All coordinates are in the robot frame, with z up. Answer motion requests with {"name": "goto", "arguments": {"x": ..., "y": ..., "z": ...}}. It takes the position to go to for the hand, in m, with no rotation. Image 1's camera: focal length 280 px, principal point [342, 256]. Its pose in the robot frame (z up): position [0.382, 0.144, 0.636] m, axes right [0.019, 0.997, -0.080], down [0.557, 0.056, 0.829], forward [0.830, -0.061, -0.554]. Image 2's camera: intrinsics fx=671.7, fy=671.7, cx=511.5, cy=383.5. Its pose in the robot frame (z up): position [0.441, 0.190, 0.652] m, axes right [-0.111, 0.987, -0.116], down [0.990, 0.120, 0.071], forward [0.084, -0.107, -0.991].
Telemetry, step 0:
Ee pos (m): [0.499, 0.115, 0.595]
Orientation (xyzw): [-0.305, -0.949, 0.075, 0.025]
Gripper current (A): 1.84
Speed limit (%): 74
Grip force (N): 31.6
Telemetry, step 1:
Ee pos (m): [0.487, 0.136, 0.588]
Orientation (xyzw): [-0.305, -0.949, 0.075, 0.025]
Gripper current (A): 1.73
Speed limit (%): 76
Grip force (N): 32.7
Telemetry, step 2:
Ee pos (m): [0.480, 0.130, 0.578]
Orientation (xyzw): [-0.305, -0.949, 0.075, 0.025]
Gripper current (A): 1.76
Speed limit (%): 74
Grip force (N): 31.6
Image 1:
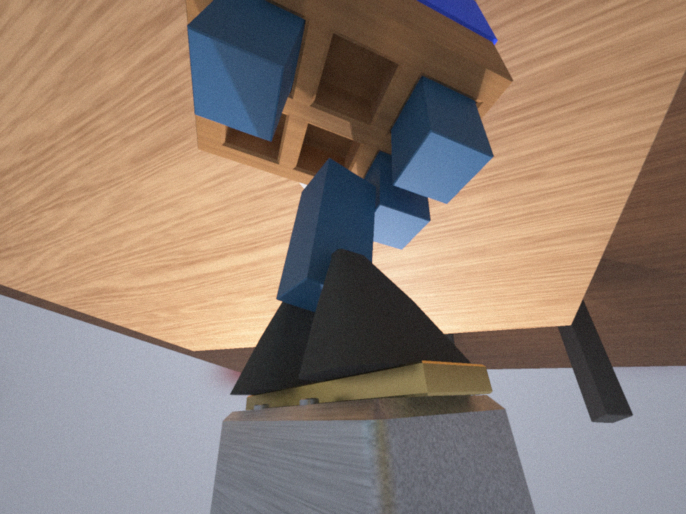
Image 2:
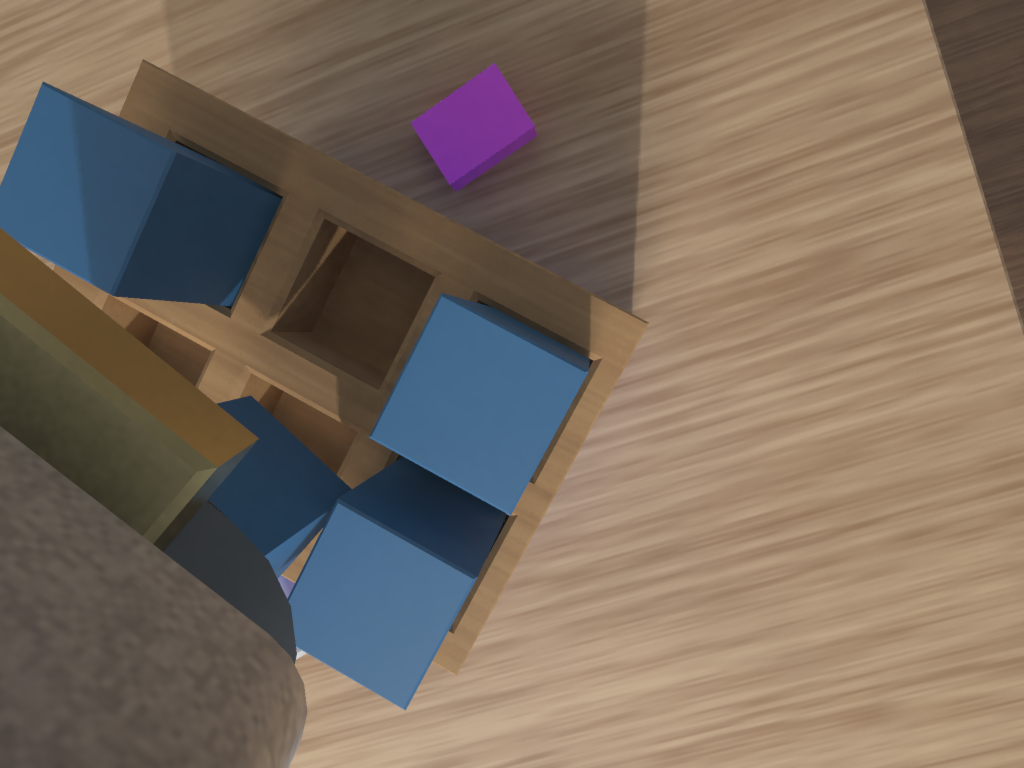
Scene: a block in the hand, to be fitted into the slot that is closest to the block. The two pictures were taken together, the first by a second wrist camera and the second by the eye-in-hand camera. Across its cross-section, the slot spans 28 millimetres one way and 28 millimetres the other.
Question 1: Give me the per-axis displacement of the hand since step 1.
[-0.007, -0.006, -0.010]
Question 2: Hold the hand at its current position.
{"name": "goto", "arguments": {"x": 0.480, "y": 0.130, "z": 0.578}}
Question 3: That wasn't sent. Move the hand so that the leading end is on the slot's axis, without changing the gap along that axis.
{"name": "goto", "arguments": {"x": 0.478, "y": 0.122, "z": 0.578}}
